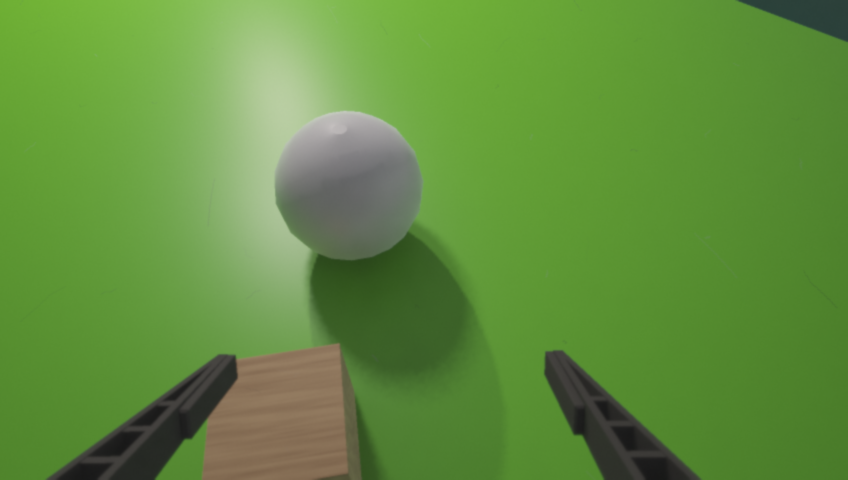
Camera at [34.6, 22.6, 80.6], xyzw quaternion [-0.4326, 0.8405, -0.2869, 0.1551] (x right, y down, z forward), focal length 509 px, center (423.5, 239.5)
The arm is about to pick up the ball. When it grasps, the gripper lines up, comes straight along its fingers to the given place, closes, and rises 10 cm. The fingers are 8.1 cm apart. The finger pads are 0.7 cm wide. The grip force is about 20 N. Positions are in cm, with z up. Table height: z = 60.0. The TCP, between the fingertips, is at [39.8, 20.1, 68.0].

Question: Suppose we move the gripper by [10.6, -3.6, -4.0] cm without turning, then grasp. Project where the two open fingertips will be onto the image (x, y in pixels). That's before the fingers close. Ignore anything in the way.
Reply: [247, 182] and [424, 180]

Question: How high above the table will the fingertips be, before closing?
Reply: 4.0 cm

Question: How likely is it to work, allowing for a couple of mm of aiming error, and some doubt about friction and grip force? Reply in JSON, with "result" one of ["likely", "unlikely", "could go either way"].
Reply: {"result": "likely"}

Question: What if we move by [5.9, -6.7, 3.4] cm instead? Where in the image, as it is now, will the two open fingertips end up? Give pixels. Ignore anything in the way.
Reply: [331, 60] and [587, 57]

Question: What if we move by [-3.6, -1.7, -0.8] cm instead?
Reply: [365, 451] and [687, 447]

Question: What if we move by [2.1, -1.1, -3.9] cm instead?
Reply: [275, 348] and [505, 346]

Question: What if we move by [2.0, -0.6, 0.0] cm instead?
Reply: [229, 303] and [510, 300]
